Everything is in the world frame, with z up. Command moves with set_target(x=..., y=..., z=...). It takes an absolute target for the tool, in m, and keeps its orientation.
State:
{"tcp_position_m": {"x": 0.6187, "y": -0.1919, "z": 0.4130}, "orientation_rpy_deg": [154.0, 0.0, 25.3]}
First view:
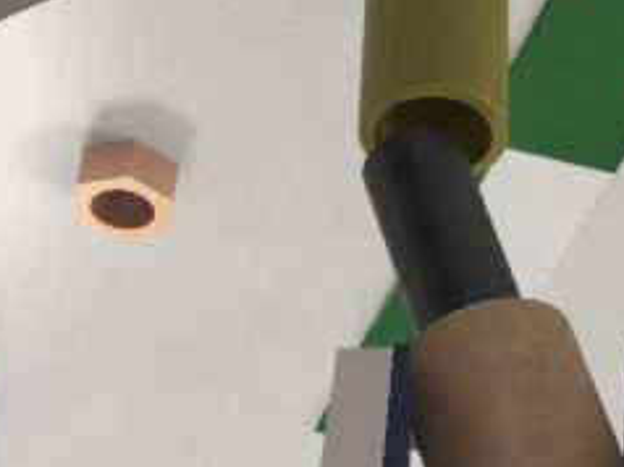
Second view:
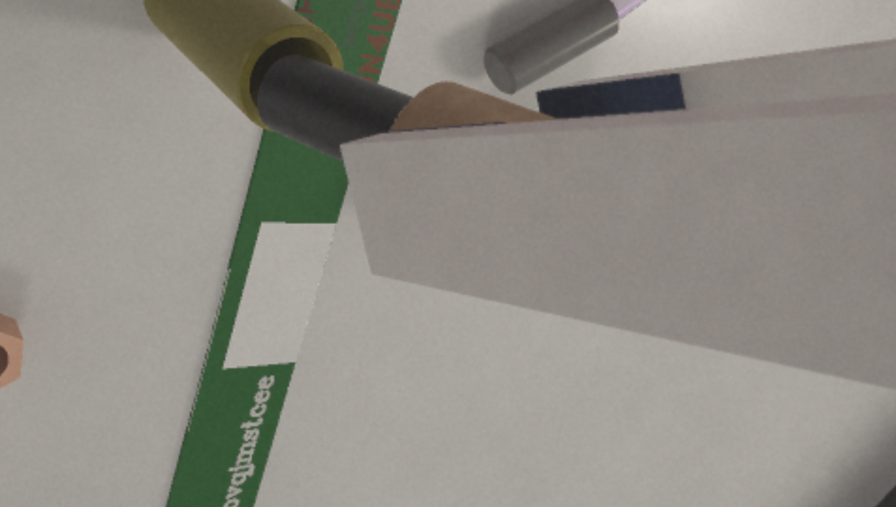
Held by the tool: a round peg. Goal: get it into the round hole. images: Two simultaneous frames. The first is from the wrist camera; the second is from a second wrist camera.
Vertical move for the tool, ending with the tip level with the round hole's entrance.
set_target(x=0.6187, y=-0.1919, z=0.4096)

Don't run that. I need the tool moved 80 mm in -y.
set_target(x=0.6187, y=-0.2719, z=0.4130)
